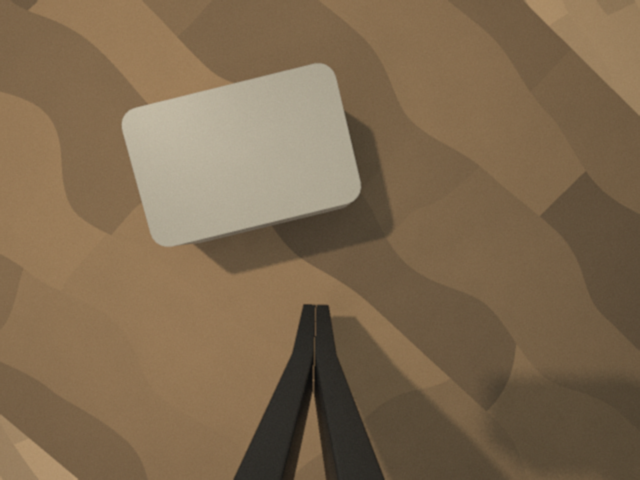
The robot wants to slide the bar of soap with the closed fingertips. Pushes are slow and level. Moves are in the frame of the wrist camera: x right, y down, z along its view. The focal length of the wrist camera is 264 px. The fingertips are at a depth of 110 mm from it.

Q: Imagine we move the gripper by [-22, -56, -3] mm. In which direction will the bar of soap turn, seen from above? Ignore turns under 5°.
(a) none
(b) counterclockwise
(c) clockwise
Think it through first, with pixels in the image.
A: The push goes from [315, 323] to [261, 188].
In the image, it goes mostly up.
The center of mass is at [250, 164].
The push's line passes through the center of mass.
Pushing up, through the center of mass, slides it with almost no turn.
Answer: a
